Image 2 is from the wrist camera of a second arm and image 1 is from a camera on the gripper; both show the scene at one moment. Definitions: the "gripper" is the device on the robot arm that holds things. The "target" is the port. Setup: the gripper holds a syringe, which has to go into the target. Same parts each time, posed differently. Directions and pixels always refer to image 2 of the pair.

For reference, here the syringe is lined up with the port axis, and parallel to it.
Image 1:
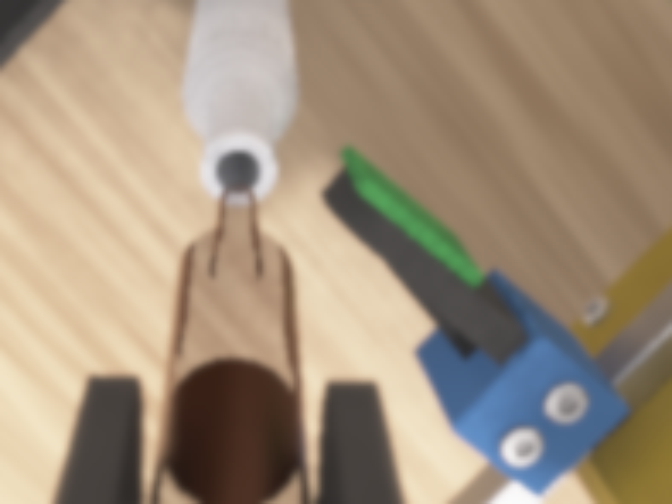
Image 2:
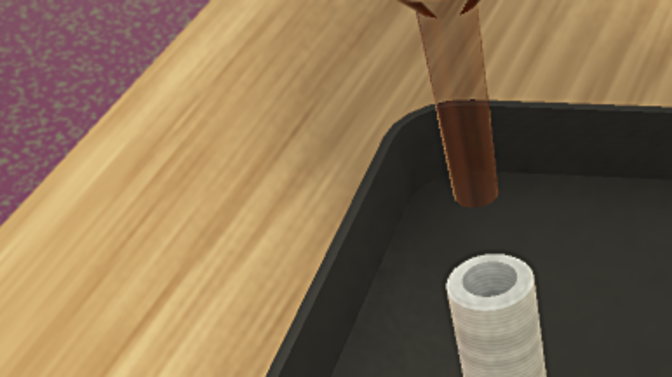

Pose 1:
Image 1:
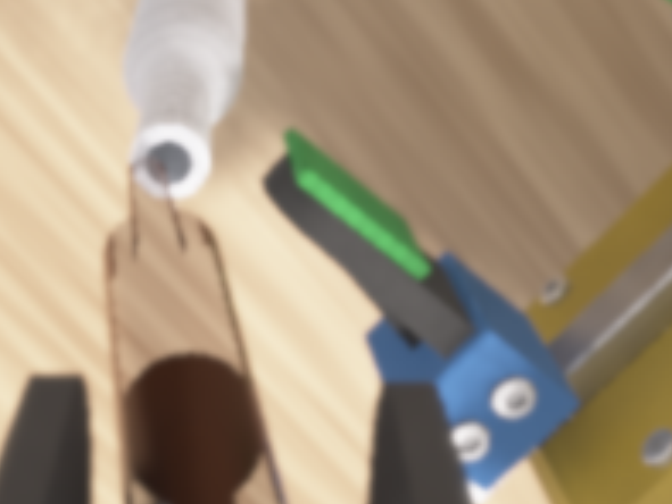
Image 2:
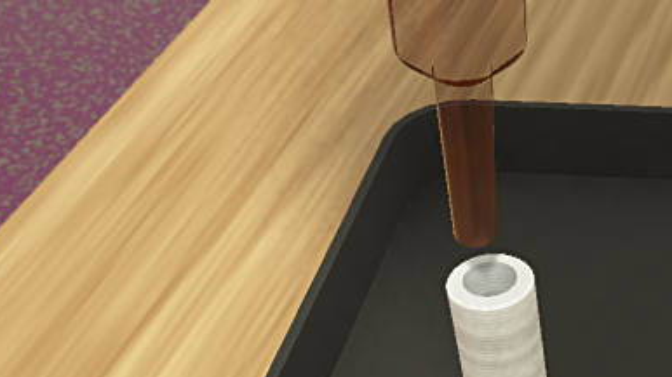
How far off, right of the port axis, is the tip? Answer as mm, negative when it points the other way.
-0.7

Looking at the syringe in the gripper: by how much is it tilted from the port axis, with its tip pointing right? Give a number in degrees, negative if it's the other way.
-4
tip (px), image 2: (475, 232)
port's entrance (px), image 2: (489, 278)
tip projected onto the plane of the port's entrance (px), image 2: (480, 266)
